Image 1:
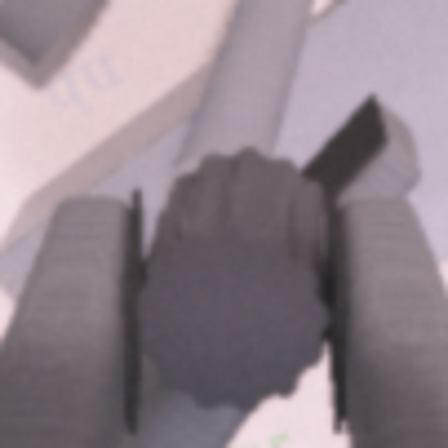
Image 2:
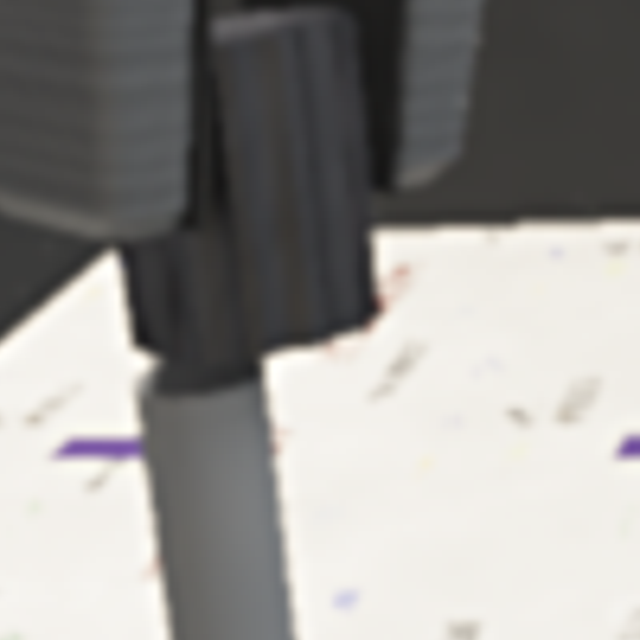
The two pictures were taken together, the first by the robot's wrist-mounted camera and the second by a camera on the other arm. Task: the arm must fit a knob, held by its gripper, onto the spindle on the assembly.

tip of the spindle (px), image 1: (211, 200)
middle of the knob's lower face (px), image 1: (246, 231)
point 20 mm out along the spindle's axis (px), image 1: (175, 307)
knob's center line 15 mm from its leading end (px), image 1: (233, 304)
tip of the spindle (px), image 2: (198, 374)
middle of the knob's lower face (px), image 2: (255, 331)
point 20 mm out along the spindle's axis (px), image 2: (156, 48)
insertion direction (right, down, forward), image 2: [0.15, 0.91, 0.38]
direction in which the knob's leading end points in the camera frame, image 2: [0.14, 0.94, 0.31]
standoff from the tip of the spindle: 2 mm
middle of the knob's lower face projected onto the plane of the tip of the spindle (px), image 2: (258, 362)
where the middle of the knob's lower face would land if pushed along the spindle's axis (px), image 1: (249, 221)
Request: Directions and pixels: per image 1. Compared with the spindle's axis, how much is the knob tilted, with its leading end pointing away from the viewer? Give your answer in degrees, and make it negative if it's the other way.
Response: 4.1
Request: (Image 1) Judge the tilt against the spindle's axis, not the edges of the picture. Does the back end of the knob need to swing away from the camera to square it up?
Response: Yes
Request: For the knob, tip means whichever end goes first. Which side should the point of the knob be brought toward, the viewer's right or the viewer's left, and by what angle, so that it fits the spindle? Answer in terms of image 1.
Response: The viewer's right, 2.0°
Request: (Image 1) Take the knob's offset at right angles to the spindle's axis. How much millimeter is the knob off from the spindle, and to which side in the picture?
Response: 4 mm to the right
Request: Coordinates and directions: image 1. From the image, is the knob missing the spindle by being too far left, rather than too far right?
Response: No
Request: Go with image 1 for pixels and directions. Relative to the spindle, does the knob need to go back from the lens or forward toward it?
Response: Forward toward the lens, 1 mm.
